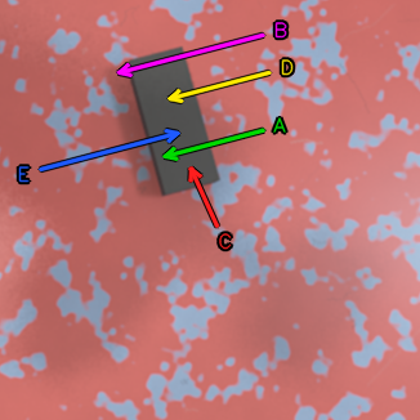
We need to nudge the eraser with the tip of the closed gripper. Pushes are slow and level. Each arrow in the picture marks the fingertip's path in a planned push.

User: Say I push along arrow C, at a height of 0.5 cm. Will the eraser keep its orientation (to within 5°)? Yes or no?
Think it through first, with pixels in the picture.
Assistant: The push goes from (216, 225) to (191, 168).
In the picture, it goes mostly up.
The center of mass is at (172, 122).
The push's line passes through the center of mass.
Pushing up, through the center of mass, slides it with almost no turn.
Answer: Yes
